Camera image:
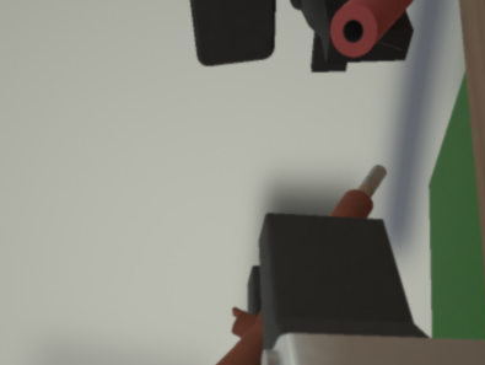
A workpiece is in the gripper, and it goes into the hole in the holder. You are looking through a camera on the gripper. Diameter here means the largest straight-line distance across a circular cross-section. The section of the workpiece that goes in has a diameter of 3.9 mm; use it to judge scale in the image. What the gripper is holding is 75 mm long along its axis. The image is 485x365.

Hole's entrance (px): (353, 31)
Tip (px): (379, 171)
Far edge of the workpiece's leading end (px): (374, 175)
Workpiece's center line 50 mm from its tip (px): (276, 323)
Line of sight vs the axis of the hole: 30°
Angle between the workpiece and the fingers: 34°
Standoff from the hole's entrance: 2.9 mm
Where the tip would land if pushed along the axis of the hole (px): (383, 164)

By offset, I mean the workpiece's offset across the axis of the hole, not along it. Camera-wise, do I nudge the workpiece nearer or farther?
nearer

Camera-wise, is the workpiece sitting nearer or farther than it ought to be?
farther

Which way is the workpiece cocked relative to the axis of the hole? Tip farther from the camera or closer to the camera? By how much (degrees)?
Closer, 1°
